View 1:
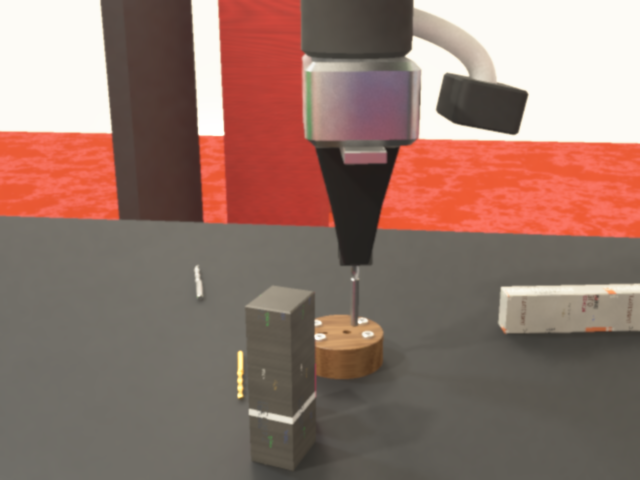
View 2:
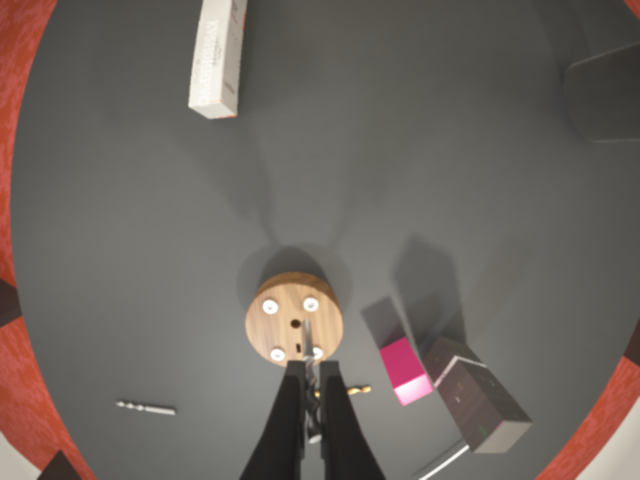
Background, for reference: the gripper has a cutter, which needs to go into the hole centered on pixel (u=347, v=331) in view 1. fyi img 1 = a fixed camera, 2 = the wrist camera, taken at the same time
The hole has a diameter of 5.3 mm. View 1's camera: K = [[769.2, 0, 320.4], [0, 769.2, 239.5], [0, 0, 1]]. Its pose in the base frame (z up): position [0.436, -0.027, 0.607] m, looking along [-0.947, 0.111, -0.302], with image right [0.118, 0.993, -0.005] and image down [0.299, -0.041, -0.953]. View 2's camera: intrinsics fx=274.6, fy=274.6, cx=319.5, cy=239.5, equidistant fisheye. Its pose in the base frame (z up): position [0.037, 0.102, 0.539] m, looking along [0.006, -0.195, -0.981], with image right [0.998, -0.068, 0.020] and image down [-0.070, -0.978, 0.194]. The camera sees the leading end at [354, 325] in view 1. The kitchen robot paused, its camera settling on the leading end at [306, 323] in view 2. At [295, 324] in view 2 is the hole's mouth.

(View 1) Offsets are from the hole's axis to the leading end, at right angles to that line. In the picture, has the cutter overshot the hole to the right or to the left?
It has overshot to the right.
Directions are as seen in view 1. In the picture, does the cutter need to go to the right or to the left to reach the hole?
It needs to go to the left.
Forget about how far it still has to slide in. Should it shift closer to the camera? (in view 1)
No
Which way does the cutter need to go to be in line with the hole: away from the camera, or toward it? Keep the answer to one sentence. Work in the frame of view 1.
It needs to go away from the camera.
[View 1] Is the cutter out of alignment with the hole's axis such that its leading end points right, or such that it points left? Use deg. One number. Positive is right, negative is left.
0
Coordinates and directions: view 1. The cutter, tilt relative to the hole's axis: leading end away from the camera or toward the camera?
Away
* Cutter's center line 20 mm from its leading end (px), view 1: [354, 294]
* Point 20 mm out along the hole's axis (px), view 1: [347, 300]
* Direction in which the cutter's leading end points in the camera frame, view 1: [0.01, 0.93, 0.36]
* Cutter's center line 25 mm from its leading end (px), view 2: [308, 353]
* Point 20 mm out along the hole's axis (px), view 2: [292, 345]
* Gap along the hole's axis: 6.4 mm
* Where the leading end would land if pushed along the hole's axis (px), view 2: [306, 317]
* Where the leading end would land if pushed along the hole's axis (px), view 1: [354, 335]
